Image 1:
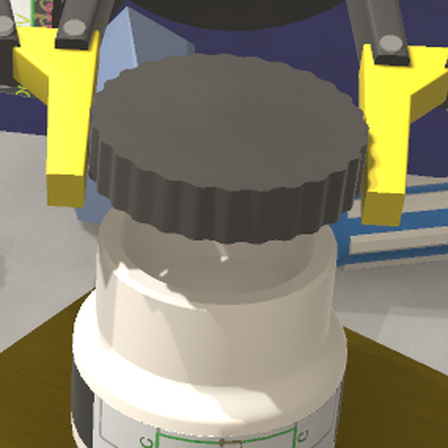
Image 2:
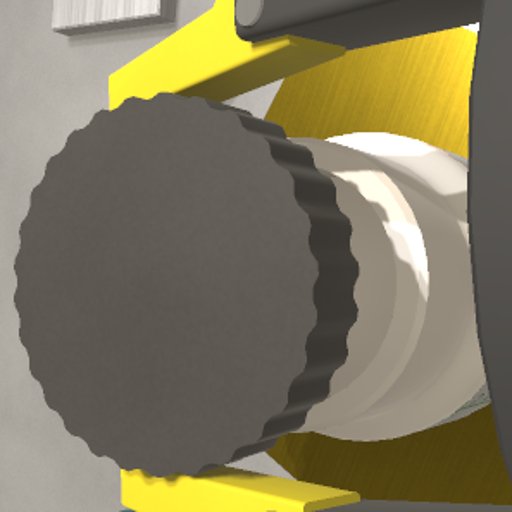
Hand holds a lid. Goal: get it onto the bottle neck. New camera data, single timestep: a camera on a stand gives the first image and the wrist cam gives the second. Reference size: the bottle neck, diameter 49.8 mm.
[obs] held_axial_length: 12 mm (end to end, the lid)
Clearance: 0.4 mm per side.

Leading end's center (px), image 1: (223, 169)
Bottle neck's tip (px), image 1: (217, 236)
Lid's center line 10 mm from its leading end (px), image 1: (227, 125)
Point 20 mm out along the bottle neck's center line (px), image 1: (223, 155)
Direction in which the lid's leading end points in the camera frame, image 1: [-0.03, 0.82, 0.57]
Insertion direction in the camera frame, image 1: [0.00, 0.81, 0.58]
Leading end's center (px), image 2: (191, 286)
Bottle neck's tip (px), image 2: (279, 285)
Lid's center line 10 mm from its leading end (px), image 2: (150, 287)
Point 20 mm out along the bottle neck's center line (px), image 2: (209, 284)
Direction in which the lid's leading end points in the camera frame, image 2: [0.64, -0.05, 0.76]
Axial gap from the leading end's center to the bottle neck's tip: 19.2 mm
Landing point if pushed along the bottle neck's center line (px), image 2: (258, 287)
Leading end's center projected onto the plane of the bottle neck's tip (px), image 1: (217, 248)
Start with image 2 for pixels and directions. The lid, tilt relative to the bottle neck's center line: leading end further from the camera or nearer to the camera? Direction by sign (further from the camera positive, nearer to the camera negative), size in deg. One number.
1
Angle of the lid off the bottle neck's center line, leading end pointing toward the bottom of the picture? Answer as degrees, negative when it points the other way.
-1
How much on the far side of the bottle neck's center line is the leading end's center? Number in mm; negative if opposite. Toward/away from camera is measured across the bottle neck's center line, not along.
4.1
